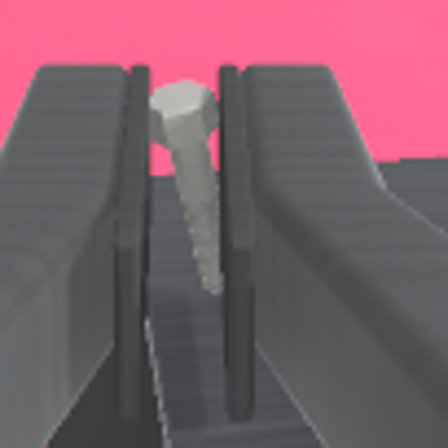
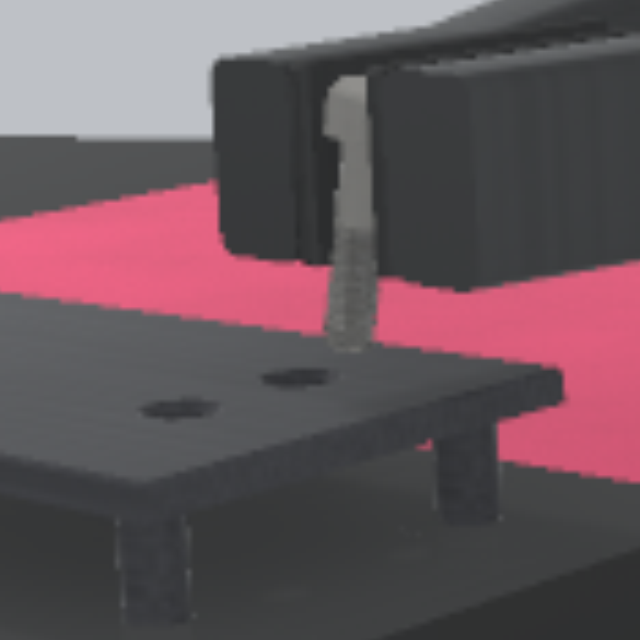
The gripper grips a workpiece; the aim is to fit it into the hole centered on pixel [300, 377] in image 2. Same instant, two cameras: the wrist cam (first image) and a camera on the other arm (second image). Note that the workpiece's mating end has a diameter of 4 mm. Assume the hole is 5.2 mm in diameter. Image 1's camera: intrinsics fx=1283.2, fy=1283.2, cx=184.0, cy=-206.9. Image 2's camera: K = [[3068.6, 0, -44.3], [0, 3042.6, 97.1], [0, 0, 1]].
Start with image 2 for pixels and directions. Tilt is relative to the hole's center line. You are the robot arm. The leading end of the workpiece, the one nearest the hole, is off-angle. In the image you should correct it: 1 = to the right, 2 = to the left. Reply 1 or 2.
1
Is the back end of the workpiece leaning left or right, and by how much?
Right, 8.7°
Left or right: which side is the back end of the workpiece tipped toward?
Right
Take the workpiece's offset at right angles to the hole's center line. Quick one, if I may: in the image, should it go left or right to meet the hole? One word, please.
left
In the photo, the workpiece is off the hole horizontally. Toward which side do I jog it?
The left side
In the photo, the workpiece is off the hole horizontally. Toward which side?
The right side
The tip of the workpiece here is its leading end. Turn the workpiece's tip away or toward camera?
toward
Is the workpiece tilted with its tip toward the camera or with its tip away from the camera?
It's tilted 9.3° with its tip away from the camera.
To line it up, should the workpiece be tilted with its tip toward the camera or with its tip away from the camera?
Tilt it 9.3° with its tip toward the camera.
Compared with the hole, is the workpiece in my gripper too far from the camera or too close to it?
It's too close to the camera.
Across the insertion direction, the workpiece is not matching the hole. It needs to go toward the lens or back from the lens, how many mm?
Back from the lens, 6.8 mm.
